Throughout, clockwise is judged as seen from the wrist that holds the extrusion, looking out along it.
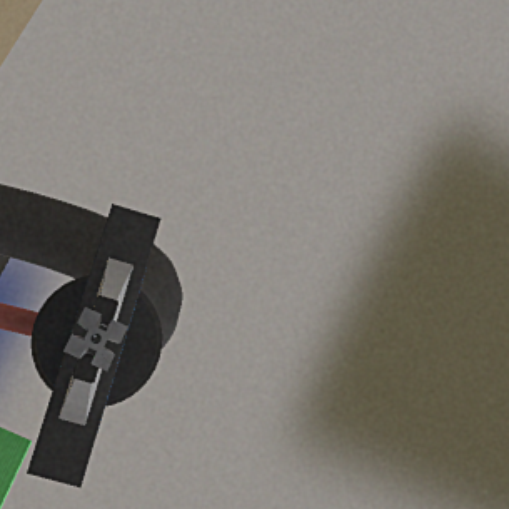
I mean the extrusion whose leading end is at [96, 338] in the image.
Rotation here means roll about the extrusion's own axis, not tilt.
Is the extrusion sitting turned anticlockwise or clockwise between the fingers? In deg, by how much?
9° anticlockwise
